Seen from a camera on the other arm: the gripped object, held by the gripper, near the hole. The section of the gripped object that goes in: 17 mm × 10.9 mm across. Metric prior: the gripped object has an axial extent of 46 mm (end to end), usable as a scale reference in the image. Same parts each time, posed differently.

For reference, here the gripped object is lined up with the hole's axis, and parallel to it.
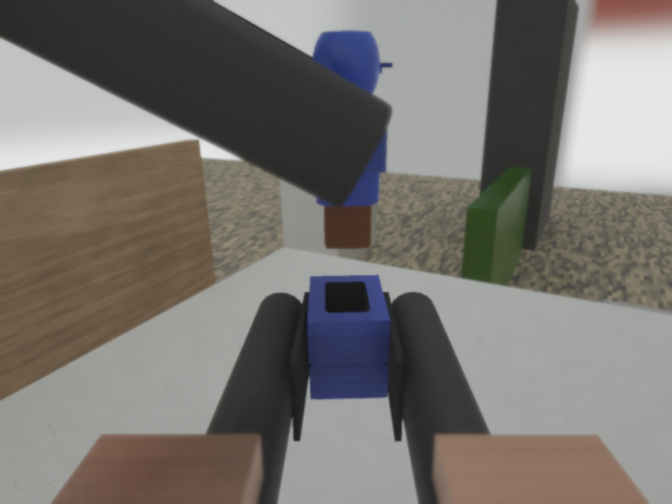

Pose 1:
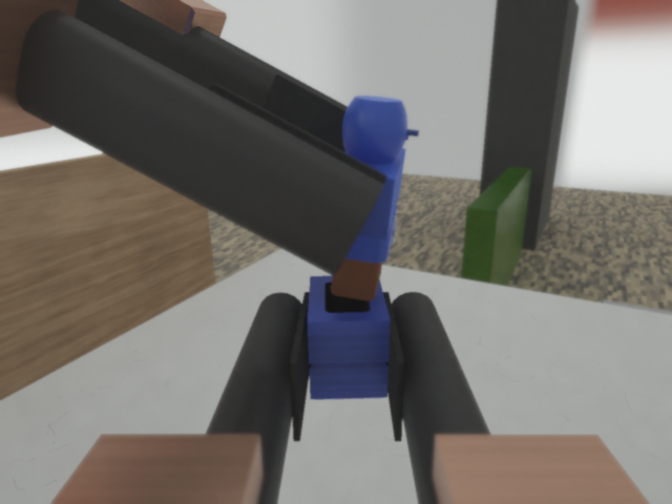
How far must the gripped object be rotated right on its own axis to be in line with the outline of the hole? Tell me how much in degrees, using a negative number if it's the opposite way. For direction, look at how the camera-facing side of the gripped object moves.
+12
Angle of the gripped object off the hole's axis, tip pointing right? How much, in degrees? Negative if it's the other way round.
-6
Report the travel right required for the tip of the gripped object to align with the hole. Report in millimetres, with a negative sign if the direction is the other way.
-3
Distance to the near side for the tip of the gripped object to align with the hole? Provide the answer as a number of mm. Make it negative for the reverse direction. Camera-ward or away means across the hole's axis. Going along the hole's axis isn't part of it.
0
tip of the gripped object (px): (356, 284)

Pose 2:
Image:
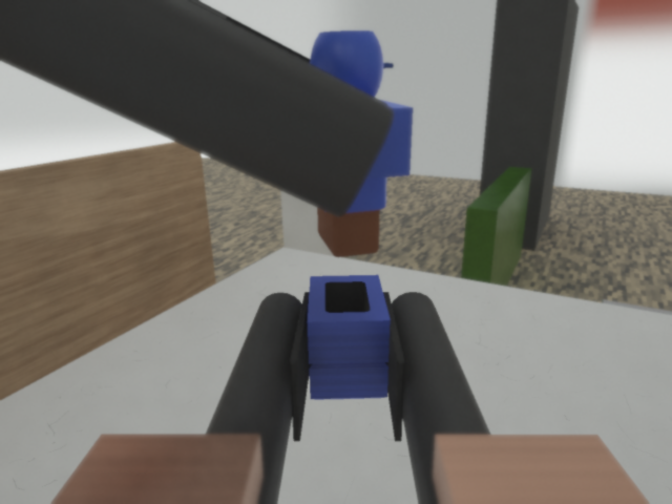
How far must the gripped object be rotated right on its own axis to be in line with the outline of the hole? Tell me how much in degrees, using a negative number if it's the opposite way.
-14
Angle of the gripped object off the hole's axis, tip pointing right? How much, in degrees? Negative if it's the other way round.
0
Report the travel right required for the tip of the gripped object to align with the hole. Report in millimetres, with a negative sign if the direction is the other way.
0
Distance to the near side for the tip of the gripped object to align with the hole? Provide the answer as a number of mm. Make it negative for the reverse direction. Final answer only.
-4
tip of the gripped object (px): (347, 242)

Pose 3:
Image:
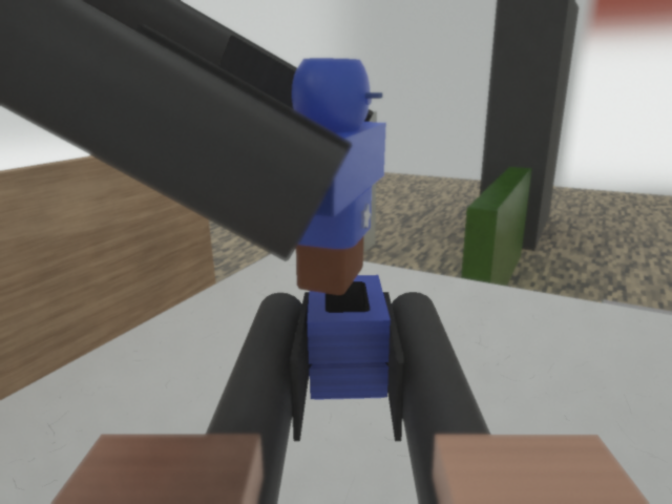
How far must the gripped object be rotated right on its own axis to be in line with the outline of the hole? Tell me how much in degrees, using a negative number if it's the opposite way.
+20
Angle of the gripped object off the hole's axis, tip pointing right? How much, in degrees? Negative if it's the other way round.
-1
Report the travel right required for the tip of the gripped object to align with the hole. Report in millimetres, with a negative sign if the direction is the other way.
+4
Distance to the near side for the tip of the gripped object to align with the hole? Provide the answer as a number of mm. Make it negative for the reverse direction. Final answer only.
-13
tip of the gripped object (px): (331, 278)

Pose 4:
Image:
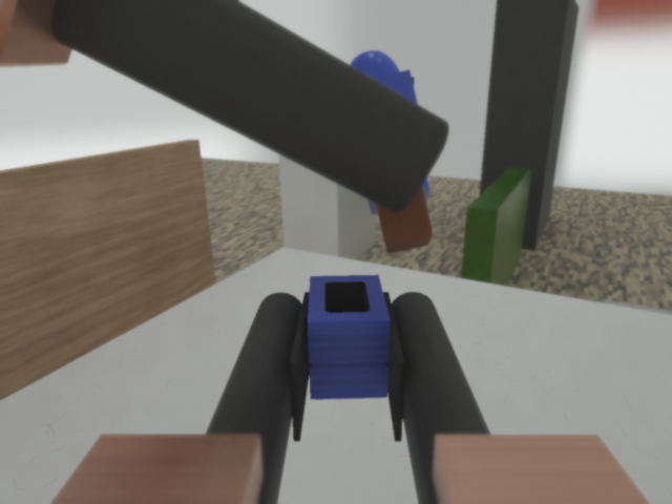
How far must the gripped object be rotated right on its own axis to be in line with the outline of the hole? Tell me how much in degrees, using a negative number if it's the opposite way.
+6
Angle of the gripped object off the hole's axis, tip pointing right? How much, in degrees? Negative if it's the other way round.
+13
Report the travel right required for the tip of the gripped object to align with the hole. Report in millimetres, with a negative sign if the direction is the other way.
-15
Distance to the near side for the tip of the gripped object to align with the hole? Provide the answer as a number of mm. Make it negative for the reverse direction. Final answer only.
-5
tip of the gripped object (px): (408, 245)

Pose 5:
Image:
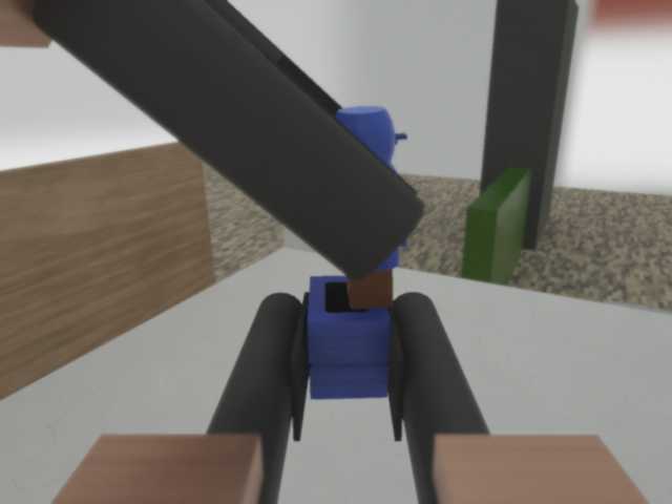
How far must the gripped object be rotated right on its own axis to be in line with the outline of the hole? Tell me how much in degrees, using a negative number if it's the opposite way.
0
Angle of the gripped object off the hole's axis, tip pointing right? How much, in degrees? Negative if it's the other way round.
+3
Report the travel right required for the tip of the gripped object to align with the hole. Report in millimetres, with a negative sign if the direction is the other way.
-6
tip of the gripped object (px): (368, 293)

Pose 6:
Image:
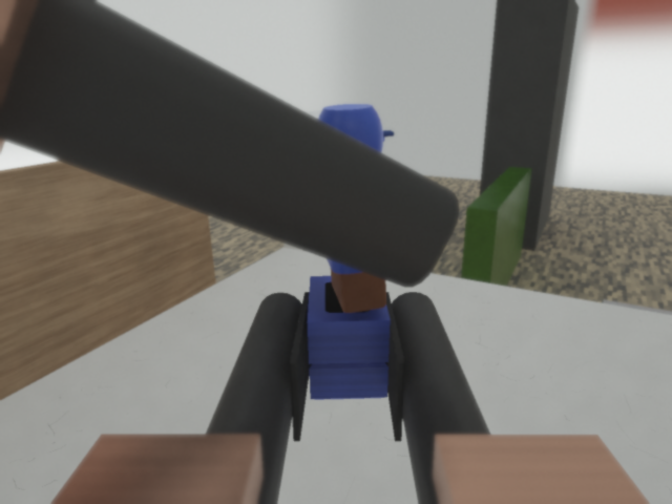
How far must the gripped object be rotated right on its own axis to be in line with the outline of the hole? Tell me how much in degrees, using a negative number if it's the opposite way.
-9
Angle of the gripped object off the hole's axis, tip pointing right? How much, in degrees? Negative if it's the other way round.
+3
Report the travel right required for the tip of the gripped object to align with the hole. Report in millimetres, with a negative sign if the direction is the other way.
-3
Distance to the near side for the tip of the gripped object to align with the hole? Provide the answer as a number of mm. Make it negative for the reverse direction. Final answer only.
-3
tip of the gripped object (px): (357, 295)

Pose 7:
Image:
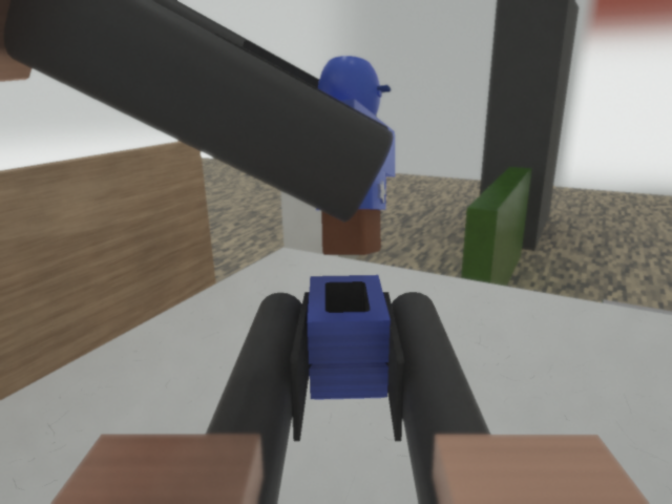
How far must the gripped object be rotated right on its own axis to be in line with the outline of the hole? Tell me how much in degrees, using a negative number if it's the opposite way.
+20
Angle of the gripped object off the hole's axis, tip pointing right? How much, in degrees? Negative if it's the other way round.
+1
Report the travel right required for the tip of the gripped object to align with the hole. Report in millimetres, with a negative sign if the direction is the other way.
-2
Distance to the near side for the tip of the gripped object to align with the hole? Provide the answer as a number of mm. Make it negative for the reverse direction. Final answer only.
0
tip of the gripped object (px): (352, 253)
